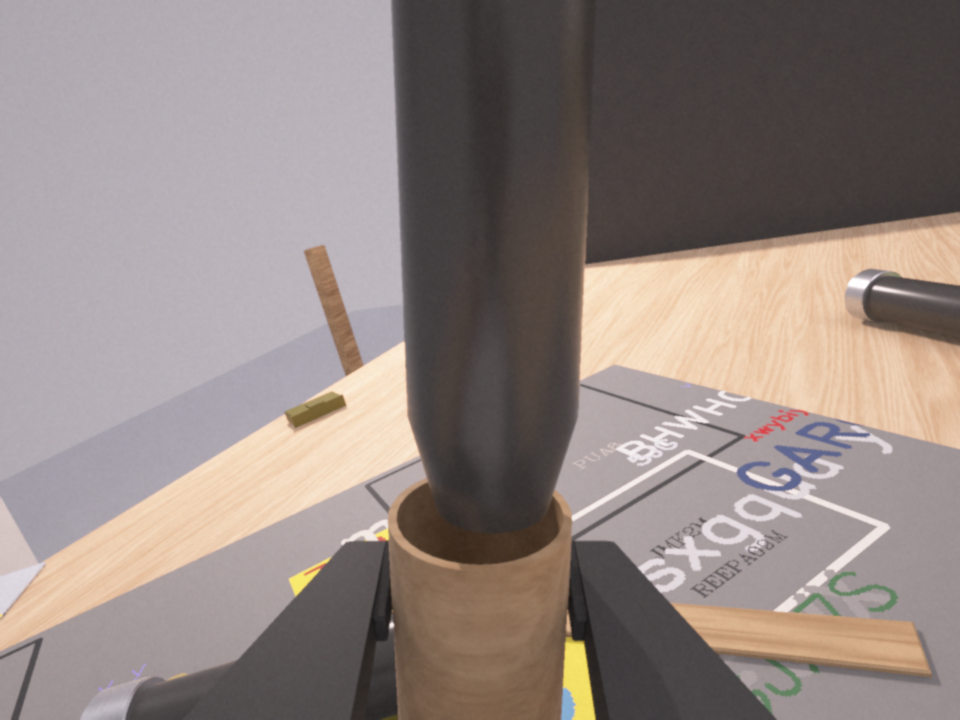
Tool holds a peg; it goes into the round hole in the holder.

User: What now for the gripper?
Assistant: Tilt the peg's back end 2° toward the camera, pivoting on its tip. Shift the peg 2 mm left and 1 mm toward the camera. Then slide it straight in.
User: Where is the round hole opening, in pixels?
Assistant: (479, 512)
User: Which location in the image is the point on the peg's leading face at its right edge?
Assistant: (548, 502)
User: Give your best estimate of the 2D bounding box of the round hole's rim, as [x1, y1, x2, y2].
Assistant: [396, 472, 563, 564]
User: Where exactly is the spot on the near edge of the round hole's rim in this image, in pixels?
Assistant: (478, 564)
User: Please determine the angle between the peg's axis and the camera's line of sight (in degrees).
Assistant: 61°
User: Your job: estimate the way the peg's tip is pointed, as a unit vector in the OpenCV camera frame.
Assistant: [0.00, 0.96, 0.27]
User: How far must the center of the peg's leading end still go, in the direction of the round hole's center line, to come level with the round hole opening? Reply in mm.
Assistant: 1 mm
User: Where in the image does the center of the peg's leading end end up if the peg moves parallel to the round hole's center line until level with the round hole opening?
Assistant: (492, 509)
